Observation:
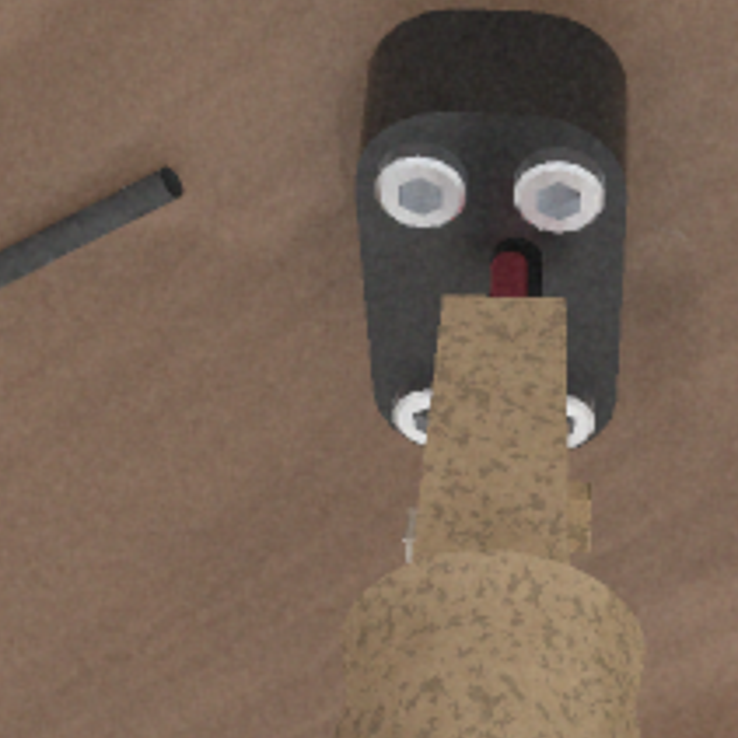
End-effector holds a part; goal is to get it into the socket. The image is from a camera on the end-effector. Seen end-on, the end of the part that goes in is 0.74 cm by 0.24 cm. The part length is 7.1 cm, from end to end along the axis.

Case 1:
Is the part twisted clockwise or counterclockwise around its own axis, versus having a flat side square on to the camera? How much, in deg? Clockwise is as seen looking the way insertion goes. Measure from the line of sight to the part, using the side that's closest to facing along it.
3° counterclockwise

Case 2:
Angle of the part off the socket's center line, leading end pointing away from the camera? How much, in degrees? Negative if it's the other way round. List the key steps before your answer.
Leading end at (510, 290)
30 mm back along its center line: (495, 618)
If it were straight, that would be at (492, 631)
The difference has a component of 12.8 px towards the camera
At about 9.75 px/mm, that's 12.8 / 9.75 = 1.3 mm
Its rear end leans asin(1.3 / 30) = 2° that way, so its leading end points away from the camera
Final answer: 2

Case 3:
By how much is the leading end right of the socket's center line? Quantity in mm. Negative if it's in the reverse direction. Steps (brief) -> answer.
Leading end at (510, 290), socket at (517, 283)
Gap along the axis ≈ 0.3 mm
Pushed straight in, it lands at (510, 287)
Its miss has a component of 6.3 px left
Scale that way ≈ 14.27 px/mm
Offset = 6.3 / 14.27 = 0.4 mm
Final answer: -0.4

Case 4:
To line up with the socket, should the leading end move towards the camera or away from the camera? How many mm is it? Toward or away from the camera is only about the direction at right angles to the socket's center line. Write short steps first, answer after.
Leading end at (510, 290), socket at (517, 283)
Gap along the axis ≈ 0.3 mm
Pushed straight in, it lands at (510, 287)
Its miss has a component of 5.0 px away from the camera
Scale that way ≈ 10.57 px/mm
Offset = 5.0 / 10.57 = 0.5 mm
Final answer: 0.5 mm towards

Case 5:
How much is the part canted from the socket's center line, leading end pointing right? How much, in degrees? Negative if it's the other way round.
0

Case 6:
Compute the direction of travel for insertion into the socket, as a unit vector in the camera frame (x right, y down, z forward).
[0.01, -0.84, 0.55]

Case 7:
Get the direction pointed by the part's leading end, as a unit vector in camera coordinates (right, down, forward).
[0.00, -0.81, 0.59]
